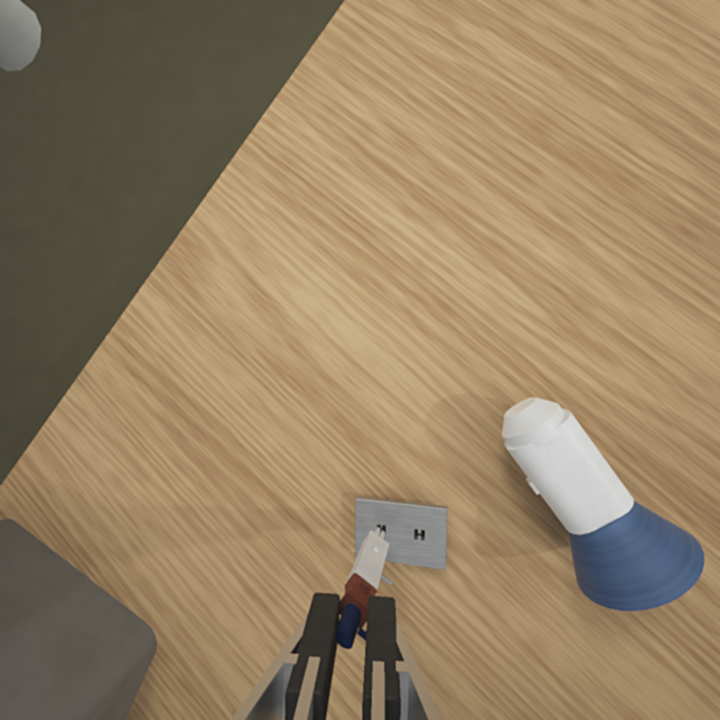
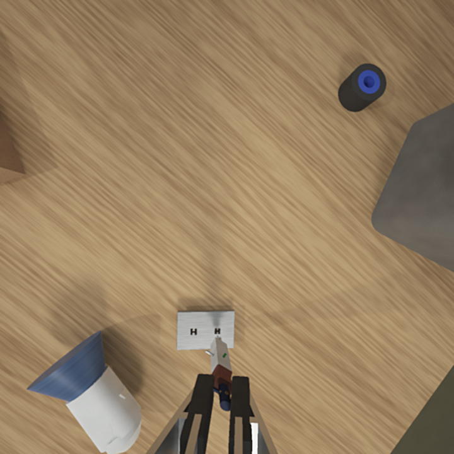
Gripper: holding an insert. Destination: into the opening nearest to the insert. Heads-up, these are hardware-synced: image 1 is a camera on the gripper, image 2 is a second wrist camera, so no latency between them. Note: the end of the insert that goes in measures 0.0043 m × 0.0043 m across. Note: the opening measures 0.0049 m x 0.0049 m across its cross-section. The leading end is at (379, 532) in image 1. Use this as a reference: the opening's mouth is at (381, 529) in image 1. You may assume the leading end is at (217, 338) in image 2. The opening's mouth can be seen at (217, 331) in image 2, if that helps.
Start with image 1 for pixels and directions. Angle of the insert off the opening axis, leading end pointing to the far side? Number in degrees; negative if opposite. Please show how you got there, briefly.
Leading end at (379, 532)
50 mm back along its center line: (357, 599)
If it were straight, that would be at (357, 599)
The difference has a component of 0.0 px to the near side
At about 2.53 px/mm, that's 0.0 / 2.53 = 0.0 mm
Its tail end leans asin(0.0 / 50) = 0° that way
Final answer: 0

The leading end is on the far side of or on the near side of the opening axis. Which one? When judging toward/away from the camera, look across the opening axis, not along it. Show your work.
Image 1: leading end at (379, 532), opening at (381, 529)
Image 2: leading end at (217, 338), opening at (217, 331)
Let g be the gap along the axis, d the offset away from image 1's camera, and s the offset to the right in image 1
s ≈ -0.5 mm
In image 1 it looks 1.7 mm out along the axis: 0.47 g + 0.88 d = 1.7
In image 2 it looks 5.4 mm out along the axis: 0.42 g - 0.82 d - 0.38 s = 5.4
Solving: g = 7.9 mm, d = -2.3 mm
Final answer: near side

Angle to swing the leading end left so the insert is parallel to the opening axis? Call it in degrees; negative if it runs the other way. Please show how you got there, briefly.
Leading end at (379, 532)
50 mm back along its center line: (357, 599)
If it were straight, that would be at (357, 599)
The difference has a component of 0.0 px left
At about 2.74 px/mm, that's 0.0 / 2.74 = 0.0 mm
Its tail end leans asin(0.0 / 50) = 0° that way
Final answer: 0

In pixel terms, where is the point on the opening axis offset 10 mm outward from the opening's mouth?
(378, 539)

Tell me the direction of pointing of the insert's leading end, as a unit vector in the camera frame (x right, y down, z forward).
[0.22, -0.01, 0.98]

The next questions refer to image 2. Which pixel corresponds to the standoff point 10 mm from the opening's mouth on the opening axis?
(218, 336)

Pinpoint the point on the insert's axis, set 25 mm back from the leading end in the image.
(219, 356)

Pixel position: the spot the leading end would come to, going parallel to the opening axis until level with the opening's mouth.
(217, 333)

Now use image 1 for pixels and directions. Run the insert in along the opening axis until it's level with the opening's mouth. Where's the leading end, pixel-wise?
(381, 525)
